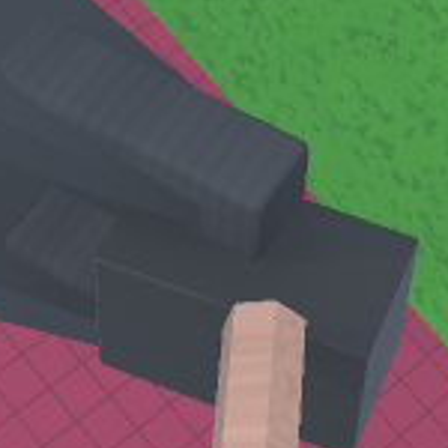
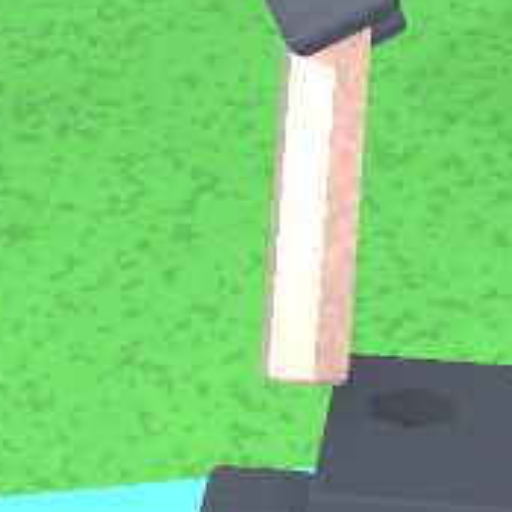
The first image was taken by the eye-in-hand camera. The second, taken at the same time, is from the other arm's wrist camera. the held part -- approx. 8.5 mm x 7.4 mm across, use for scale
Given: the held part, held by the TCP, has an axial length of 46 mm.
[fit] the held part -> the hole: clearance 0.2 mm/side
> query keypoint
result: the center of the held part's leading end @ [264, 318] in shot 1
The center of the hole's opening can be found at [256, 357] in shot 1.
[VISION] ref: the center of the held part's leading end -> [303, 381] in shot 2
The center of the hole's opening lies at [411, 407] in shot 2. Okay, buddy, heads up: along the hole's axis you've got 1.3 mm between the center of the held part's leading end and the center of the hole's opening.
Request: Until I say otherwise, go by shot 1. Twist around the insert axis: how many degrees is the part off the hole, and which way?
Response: 16°, counterclockwise

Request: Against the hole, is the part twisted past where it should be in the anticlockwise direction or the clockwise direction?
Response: anticlockwise

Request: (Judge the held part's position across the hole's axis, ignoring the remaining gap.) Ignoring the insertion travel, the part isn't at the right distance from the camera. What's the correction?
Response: Move it farther from the camera.

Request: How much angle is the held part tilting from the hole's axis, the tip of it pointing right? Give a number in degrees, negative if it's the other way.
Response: -18

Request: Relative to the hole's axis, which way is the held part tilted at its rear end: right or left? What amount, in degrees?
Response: right, 18 degrees
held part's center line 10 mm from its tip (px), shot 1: [257, 406]
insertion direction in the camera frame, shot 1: [0.38, -0.70, 0.60]
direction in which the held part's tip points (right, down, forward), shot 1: [0.08, -0.76, 0.65]
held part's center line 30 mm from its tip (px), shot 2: [326, 58]
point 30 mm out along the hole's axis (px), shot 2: [431, 91]
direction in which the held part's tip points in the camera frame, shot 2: [-0.07, 0.99, -0.10]
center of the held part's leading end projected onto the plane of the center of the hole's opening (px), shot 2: [302, 394]
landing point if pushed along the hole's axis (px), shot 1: [269, 308]

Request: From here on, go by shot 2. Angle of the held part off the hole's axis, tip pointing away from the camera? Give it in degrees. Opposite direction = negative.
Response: -18

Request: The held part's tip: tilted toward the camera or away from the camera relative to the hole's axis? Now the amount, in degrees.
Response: toward, 18 degrees
